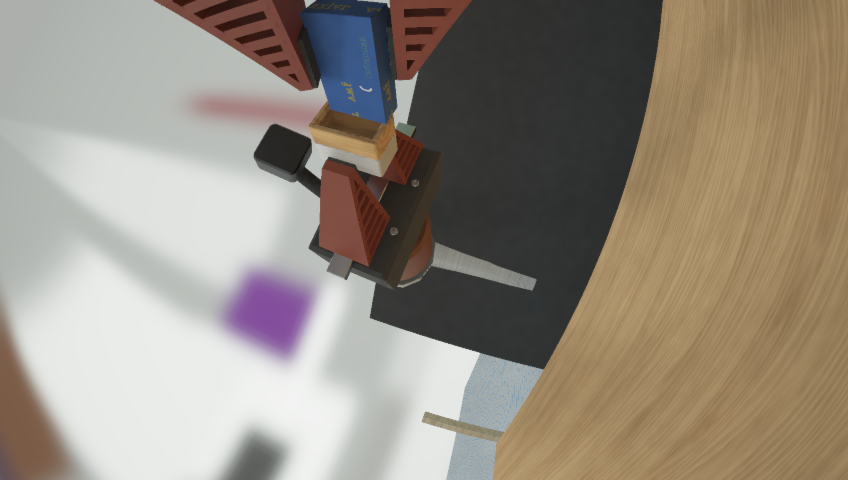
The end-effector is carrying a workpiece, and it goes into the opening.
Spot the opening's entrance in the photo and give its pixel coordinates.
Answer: [349, 120]
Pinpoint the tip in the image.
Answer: [363, 108]
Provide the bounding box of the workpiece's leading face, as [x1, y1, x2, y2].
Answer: [330, 93, 397, 124]
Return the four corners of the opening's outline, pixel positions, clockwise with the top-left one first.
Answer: [330, 105], [383, 117], [371, 137], [317, 123]
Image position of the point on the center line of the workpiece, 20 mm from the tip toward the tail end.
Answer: [355, 69]
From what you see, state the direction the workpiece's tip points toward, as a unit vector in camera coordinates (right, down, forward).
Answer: [0.02, 0.36, 0.93]
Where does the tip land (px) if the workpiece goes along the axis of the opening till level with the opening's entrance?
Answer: [365, 118]
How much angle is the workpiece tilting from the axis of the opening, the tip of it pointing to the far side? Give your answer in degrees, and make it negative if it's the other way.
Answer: 0
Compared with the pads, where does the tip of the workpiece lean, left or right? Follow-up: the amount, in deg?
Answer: 0 degrees
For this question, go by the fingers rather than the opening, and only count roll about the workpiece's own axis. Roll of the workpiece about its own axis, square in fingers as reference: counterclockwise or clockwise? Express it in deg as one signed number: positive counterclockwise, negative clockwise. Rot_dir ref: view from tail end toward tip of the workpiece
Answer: -26
